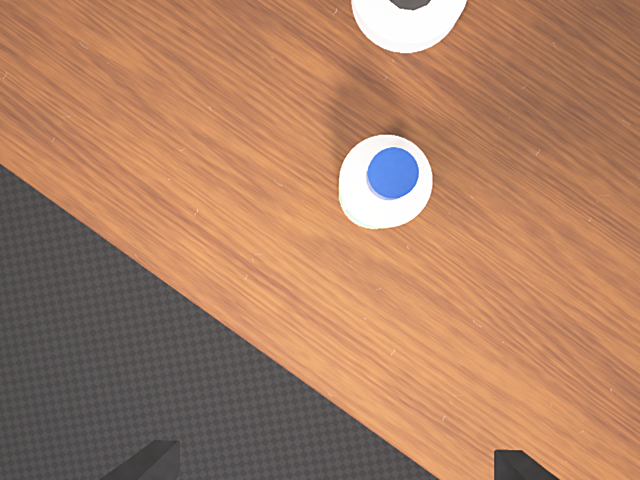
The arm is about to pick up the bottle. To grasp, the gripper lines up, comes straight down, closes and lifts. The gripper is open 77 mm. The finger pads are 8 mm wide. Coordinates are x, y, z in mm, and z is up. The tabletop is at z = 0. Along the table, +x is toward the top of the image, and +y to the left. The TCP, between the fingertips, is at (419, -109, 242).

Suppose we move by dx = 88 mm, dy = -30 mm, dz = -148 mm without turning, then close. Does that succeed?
Yes.

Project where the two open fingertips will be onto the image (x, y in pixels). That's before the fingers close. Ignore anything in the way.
(320, 179) and (450, 179)
